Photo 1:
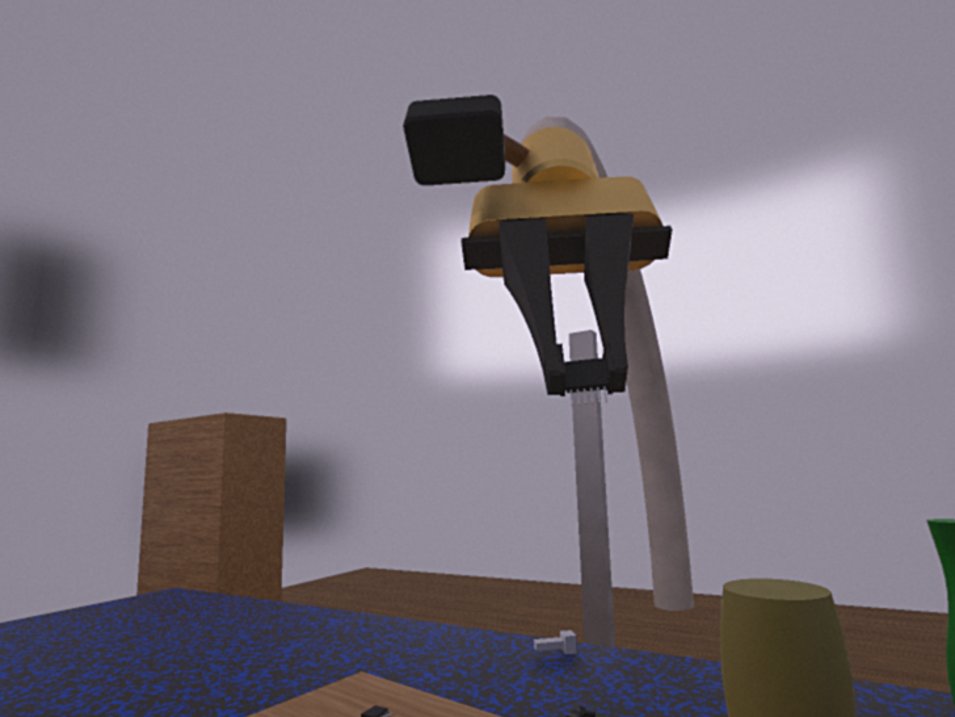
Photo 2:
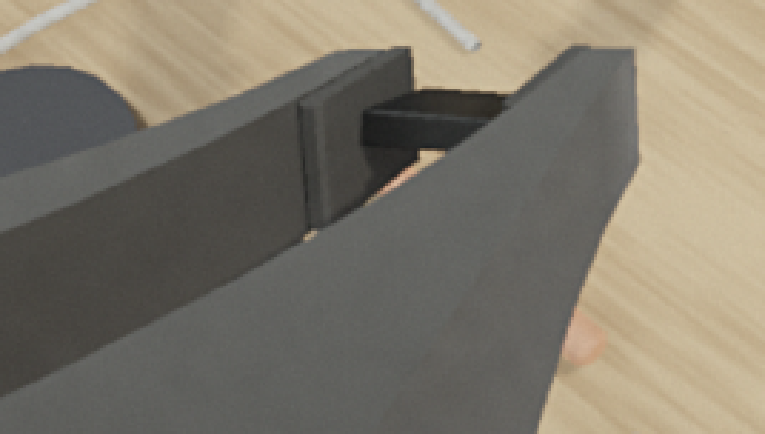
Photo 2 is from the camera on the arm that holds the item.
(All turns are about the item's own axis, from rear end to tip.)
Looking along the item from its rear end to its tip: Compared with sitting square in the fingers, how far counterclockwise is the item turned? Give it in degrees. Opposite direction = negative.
-5
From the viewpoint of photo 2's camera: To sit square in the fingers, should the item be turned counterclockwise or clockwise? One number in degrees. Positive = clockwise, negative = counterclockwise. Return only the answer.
-5
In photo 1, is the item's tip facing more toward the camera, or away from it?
Toward
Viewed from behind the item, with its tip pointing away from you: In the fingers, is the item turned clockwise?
Yes
